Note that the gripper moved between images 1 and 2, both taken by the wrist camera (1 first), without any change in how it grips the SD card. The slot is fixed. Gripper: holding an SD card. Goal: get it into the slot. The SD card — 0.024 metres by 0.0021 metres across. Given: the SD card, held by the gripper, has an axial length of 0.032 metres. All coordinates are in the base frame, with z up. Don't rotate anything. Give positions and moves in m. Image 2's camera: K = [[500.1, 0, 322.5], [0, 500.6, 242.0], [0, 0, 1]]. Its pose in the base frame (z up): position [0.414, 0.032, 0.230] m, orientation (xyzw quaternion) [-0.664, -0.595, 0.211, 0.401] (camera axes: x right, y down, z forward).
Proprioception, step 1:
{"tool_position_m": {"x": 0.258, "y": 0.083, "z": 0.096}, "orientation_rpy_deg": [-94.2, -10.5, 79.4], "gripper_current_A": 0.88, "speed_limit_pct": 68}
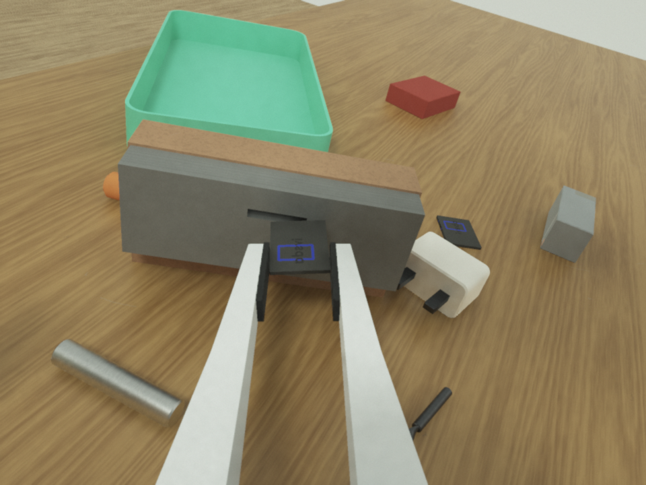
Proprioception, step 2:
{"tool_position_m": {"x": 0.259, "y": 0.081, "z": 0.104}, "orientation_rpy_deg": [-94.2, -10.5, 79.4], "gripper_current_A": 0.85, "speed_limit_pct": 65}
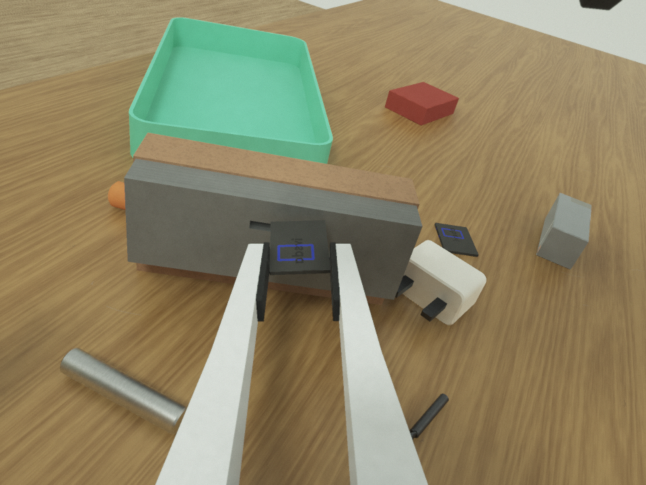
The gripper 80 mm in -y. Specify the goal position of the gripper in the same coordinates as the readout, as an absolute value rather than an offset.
{"x": 0.259, "y": 0.001, "z": 0.104}

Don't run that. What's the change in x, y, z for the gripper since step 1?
{"x": 0.001, "y": -0.002, "z": 0.008}
